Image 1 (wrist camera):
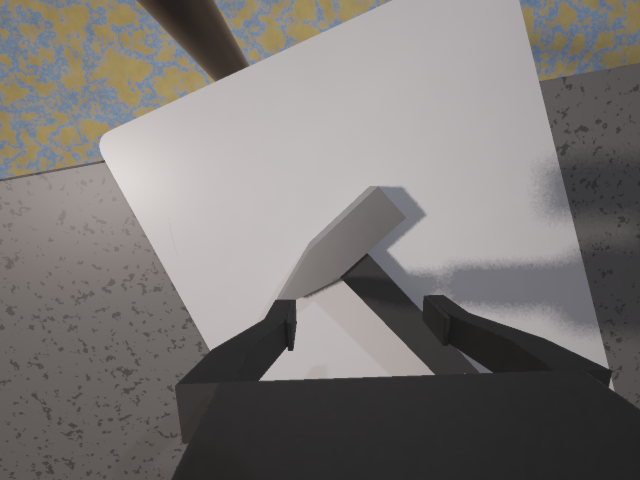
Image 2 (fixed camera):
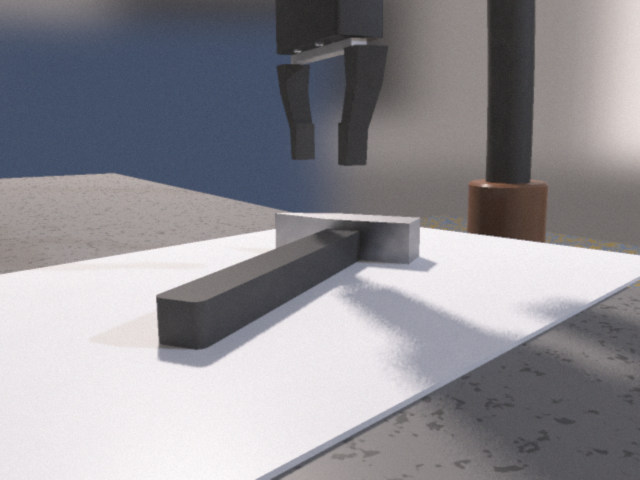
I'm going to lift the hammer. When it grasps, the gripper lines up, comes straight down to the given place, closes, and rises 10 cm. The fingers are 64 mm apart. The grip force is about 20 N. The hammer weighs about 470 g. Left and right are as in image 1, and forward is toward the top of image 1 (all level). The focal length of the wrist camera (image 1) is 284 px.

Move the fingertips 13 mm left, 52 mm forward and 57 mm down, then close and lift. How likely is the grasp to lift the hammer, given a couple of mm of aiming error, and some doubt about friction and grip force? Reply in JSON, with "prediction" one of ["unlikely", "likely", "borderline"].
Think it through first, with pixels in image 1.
Open fingertips: [281, 201] and [377, 199]
Their height above the table: 7 mm
Way in: a finger hits the hammer at [384, 211].
Answer: {"prediction": "unlikely"}

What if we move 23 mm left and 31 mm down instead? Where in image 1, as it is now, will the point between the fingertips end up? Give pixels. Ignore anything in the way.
[314, 288]

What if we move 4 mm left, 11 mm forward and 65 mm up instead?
[384, 375]

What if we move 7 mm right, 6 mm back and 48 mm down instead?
[358, 287]

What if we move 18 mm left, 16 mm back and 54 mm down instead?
[321, 297]

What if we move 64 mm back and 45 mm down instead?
[347, 366]

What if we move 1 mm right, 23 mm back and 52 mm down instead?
[348, 308]

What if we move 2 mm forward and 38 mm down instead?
[350, 280]
